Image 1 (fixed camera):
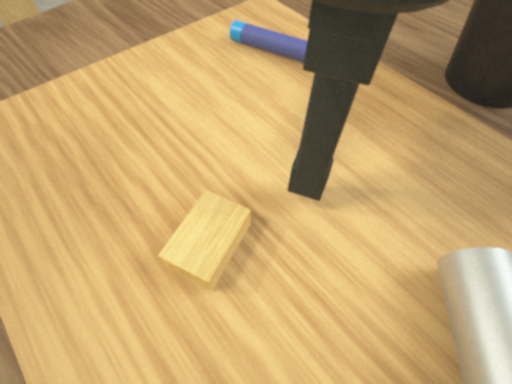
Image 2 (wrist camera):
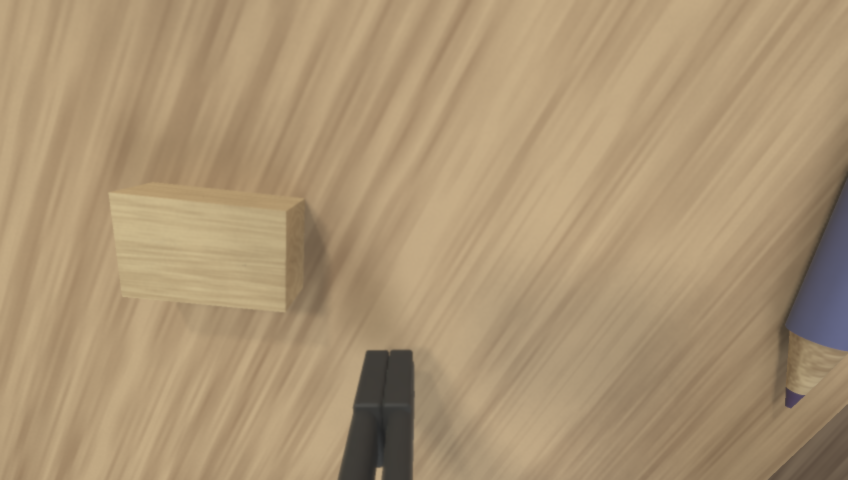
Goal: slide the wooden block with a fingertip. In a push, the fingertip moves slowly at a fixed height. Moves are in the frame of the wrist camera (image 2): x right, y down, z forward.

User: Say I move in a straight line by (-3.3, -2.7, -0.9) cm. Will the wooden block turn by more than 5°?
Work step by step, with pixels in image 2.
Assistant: The push goes from (390, 377) to (269, 290).
In image 2, it goes mostly left.
The center of mass is at (217, 245). Projected to the push's height, it's at (209, 250).
The push's line passes through the center of mass.
Pushing left, through the center of mass, slides it with almost no turn.
Answer: No
